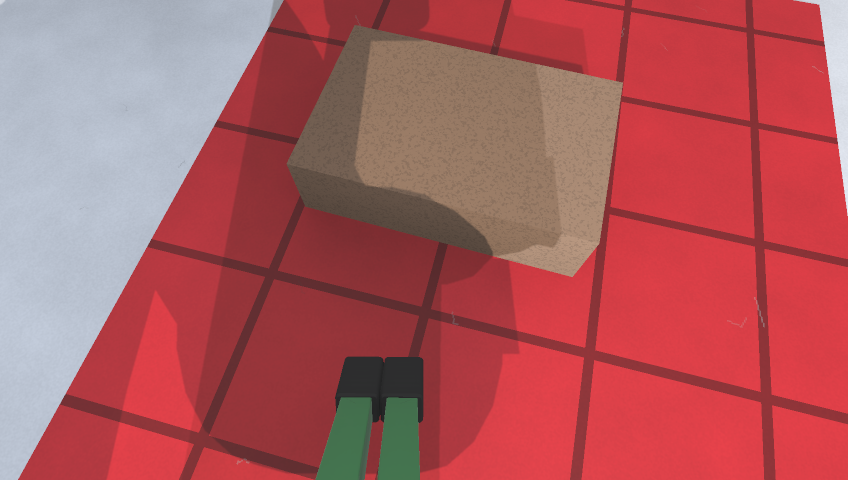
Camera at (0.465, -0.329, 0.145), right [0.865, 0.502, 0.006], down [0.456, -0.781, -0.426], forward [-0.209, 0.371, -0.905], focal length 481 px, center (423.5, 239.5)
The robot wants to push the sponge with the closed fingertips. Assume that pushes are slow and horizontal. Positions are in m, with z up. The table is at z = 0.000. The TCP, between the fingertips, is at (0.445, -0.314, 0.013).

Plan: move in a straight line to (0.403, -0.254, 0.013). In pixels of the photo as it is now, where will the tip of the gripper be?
(372, 147)

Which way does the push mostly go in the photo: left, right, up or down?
up

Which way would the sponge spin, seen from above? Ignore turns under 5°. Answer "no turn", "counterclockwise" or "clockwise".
clockwise

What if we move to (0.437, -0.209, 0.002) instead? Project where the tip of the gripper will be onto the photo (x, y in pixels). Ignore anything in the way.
(517, 117)
